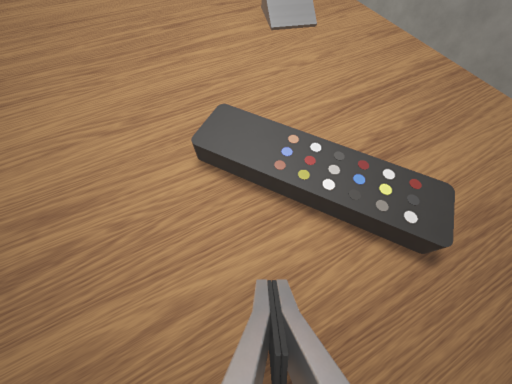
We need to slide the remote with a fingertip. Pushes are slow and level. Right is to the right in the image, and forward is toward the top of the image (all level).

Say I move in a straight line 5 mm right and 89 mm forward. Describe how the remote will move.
It slides, and turns clockwise by about 20° (seen from above).
